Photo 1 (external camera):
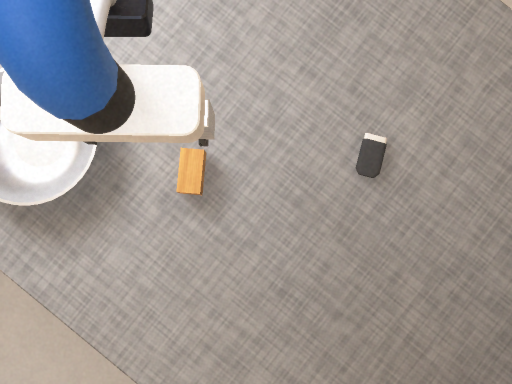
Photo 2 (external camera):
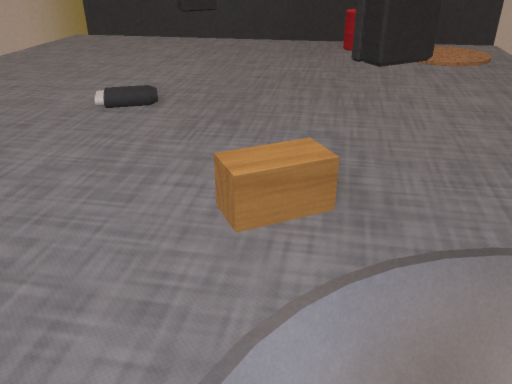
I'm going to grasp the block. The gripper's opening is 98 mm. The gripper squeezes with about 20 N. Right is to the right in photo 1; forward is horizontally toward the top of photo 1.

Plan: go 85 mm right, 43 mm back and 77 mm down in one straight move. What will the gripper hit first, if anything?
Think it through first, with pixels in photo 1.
Path of the gripper's tip: [148, 138] to [240, 189]
Height above the table: 82 mm to 5 mm
After 99 mm, a finger hits the block at [177, 186].
Answer: The block
